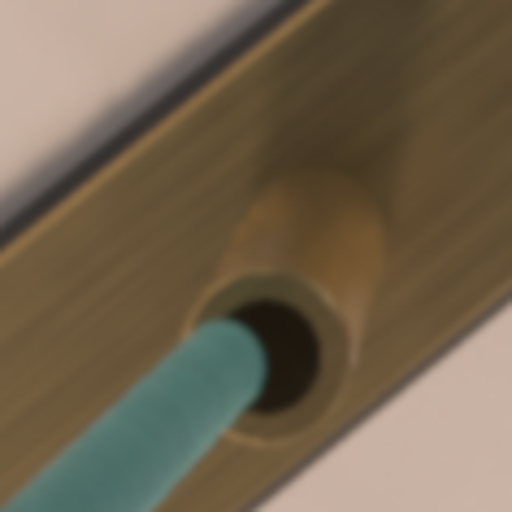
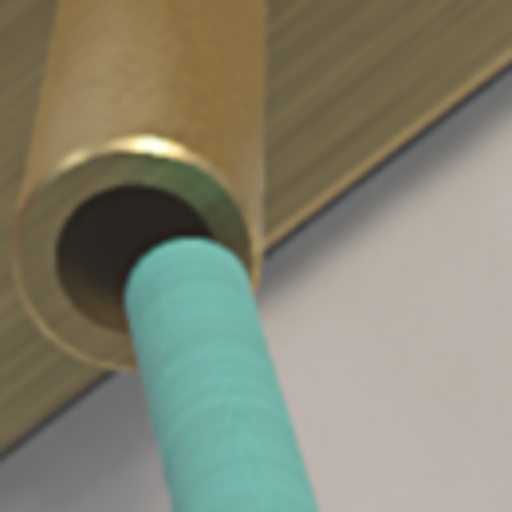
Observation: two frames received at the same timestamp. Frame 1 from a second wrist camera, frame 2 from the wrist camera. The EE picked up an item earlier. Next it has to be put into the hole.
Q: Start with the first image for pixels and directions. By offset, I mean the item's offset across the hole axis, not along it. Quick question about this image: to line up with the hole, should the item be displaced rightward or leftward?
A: It should be displaced rightward.

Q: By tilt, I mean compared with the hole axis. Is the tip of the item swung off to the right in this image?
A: Yes.

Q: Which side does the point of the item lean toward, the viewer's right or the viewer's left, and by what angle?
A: The viewer's right, 7°
